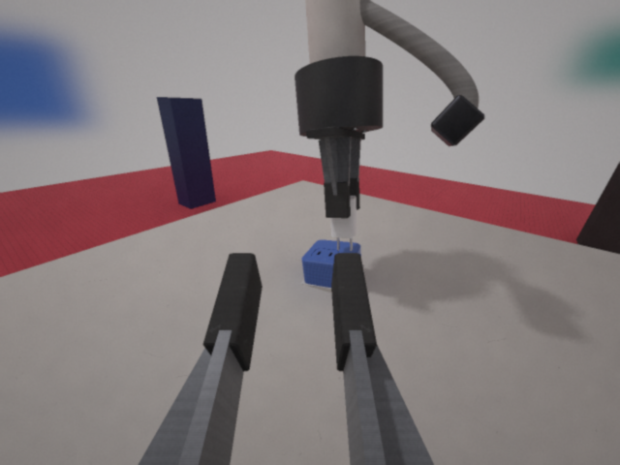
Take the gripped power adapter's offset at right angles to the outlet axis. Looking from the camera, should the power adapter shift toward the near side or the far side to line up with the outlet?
Far side
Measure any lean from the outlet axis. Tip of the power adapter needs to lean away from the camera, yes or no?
Yes
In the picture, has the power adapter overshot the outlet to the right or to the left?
It has overshot to the right.
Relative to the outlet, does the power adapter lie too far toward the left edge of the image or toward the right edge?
It lies too far toward the right edge.
